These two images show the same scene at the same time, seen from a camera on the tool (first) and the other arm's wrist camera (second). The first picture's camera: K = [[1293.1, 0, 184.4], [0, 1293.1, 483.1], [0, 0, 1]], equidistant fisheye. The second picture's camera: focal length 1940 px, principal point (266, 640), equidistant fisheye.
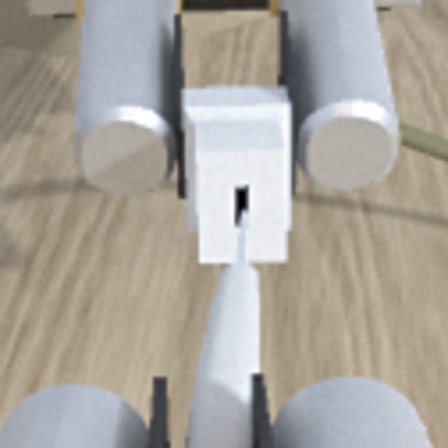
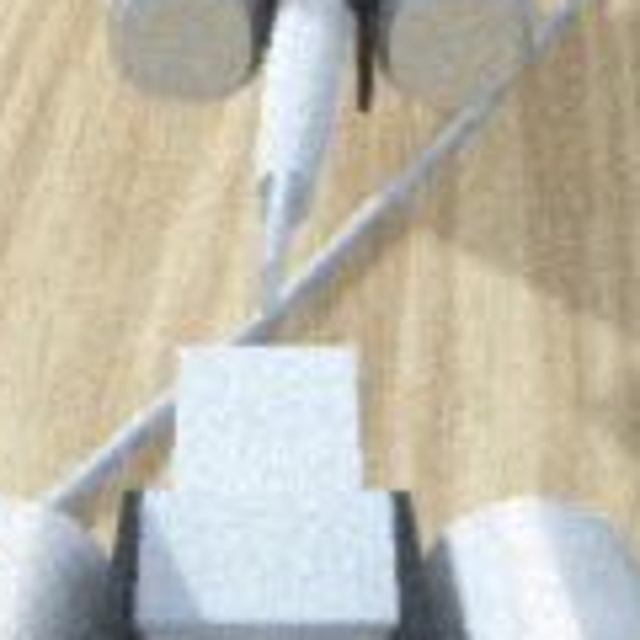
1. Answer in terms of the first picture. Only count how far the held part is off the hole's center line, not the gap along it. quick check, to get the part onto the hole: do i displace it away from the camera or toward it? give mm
away from the camera, 1.7 mm
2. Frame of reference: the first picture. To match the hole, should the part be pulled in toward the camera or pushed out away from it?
Pushed out
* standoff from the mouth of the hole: 11.9 mm
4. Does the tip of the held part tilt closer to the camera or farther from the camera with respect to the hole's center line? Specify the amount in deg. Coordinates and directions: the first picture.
closer, 5.6°
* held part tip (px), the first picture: (245, 229)
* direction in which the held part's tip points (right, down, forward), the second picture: [-0.09, 0.68, -0.72]
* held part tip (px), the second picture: (267, 289)
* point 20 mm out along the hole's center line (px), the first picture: (249, 273)
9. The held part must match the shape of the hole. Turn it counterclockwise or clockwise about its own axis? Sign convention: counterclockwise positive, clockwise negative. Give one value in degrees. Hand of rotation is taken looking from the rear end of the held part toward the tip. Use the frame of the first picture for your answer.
2.7
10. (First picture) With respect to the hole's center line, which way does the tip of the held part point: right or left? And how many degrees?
right, 5.8°
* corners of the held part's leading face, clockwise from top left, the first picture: (241, 210), (250, 211), (248, 248), (240, 248)
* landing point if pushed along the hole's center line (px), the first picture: (241, 193)
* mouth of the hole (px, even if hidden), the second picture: (266, 432)
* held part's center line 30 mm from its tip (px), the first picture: (227, 383)
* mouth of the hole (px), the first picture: (242, 207)
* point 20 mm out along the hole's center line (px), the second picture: (266, 236)
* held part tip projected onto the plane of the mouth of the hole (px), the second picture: (267, 411)
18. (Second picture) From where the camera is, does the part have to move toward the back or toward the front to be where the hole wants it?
back
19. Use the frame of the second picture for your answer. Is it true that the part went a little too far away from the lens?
No
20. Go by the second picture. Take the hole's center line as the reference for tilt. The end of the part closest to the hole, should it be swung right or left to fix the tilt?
It should be swung right.
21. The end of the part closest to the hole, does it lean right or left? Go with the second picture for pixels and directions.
It leans left.
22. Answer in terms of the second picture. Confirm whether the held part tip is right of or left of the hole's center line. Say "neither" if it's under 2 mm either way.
neither
